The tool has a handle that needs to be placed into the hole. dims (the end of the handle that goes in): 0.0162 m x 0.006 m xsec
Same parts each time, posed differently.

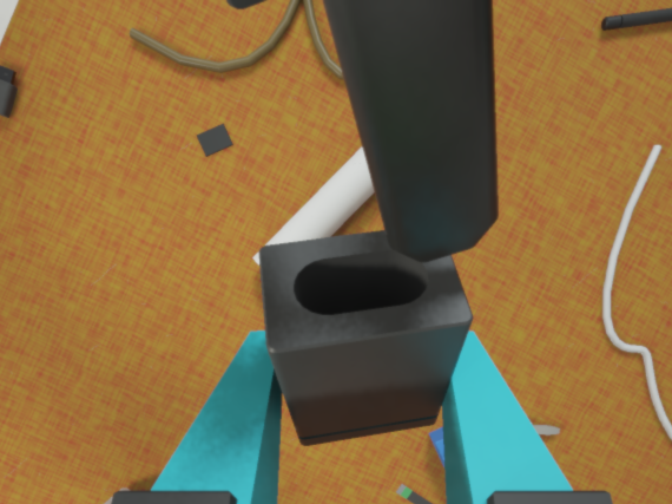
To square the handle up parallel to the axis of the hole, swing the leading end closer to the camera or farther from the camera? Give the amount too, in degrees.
5 deg farther
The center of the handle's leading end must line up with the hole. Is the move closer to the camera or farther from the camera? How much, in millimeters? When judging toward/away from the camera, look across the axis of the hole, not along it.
3.3 mm closer
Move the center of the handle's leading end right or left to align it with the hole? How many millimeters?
12.5 mm left
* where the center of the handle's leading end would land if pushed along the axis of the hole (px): (440, 272)

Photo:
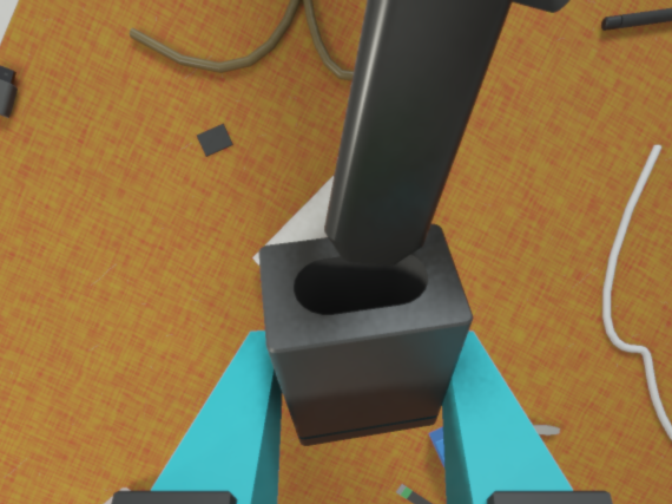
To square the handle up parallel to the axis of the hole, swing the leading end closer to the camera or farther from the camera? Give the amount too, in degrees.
15 deg farther
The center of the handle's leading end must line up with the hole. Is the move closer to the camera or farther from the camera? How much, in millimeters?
3.7 mm closer
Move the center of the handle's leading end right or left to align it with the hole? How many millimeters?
1.3 mm left
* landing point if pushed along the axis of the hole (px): (369, 263)

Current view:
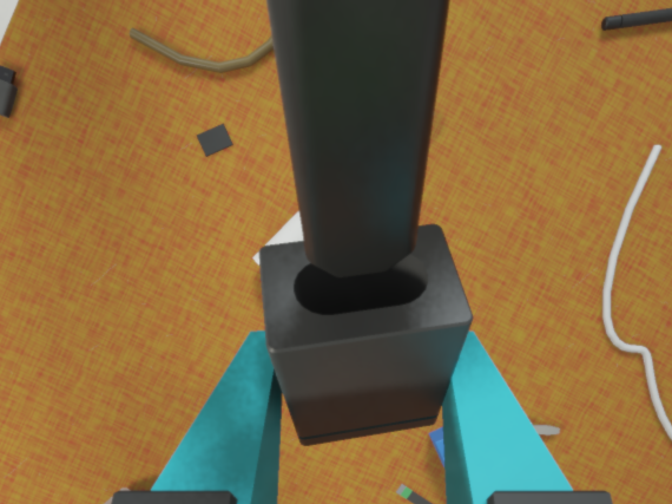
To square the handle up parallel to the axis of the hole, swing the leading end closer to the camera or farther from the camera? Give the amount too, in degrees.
0 deg
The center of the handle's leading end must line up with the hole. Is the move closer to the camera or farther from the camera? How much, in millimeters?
0.0 mm
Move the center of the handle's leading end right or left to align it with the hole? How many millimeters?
0.0 mm
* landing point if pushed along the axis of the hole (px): (361, 281)

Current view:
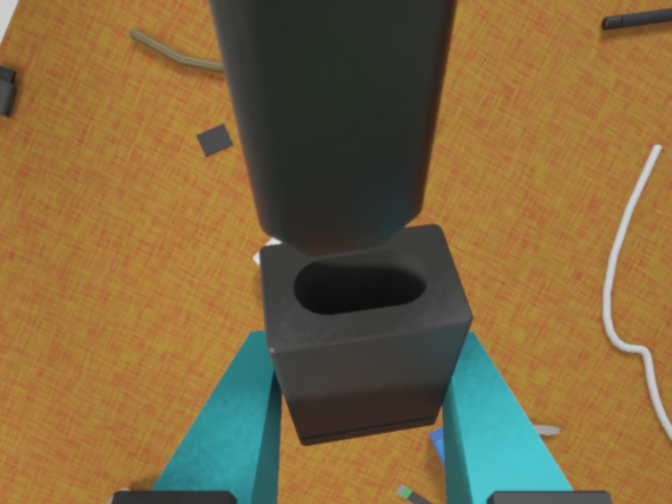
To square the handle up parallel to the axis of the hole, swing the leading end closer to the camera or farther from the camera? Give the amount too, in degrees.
0 deg
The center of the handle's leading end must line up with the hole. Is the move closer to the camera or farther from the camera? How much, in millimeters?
12.5 mm farther
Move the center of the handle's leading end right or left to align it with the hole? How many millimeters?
2.2 mm right
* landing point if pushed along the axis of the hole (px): (348, 348)

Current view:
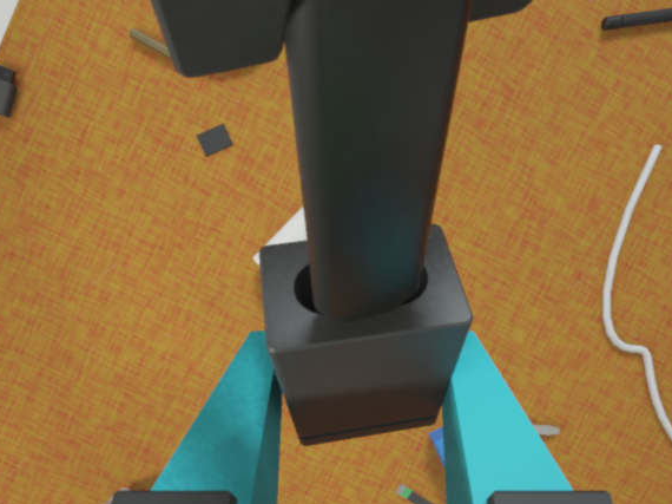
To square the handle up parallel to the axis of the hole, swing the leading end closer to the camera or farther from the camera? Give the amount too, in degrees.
2 deg farther
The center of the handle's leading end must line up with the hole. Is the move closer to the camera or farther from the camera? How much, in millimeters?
5.5 mm farther
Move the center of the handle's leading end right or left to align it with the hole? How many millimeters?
0.9 mm left
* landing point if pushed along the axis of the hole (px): (366, 309)

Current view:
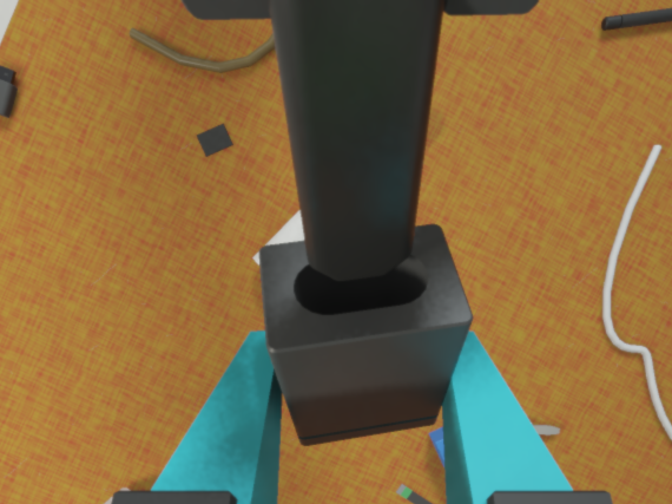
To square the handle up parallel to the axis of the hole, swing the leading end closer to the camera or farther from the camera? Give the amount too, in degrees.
0 deg
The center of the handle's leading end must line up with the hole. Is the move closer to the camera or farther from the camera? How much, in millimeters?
1.8 mm closer
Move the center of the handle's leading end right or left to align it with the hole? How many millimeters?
0.2 mm right
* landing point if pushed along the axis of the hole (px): (360, 272)

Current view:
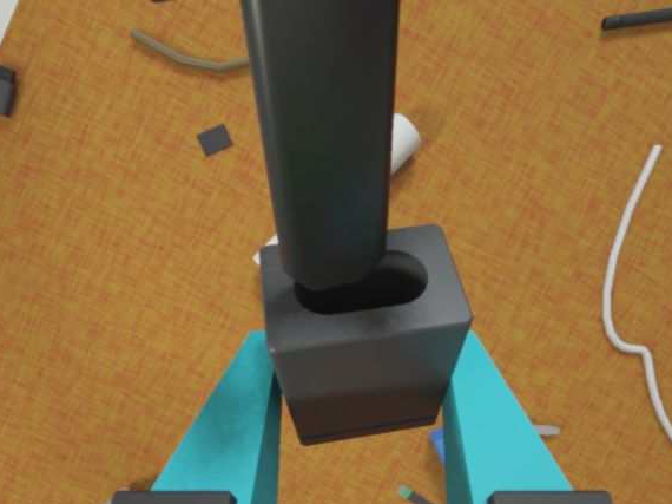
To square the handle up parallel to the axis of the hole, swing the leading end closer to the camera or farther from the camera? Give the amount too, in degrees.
10 deg farther
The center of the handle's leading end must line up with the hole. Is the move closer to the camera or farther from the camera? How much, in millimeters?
0.4 mm farther
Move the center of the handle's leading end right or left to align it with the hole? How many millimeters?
4.0 mm right
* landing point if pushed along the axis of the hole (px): (336, 284)

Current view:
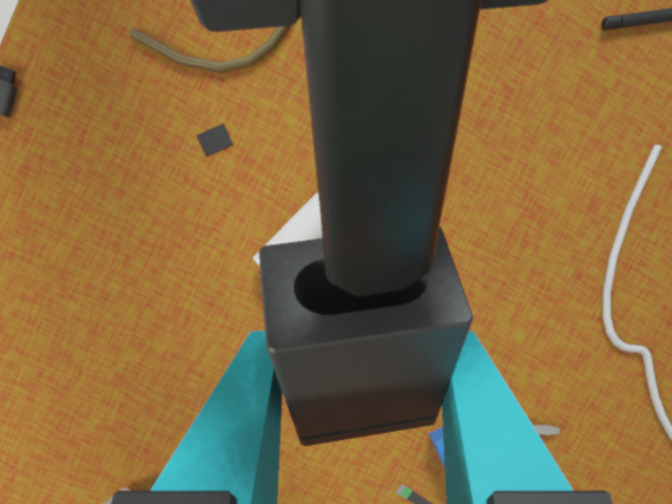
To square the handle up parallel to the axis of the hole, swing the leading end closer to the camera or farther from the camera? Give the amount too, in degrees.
2 deg farther
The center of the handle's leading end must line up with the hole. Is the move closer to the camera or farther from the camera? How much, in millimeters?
1.2 mm farther
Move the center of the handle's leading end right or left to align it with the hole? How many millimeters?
2.8 mm left
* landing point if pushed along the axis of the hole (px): (378, 287)
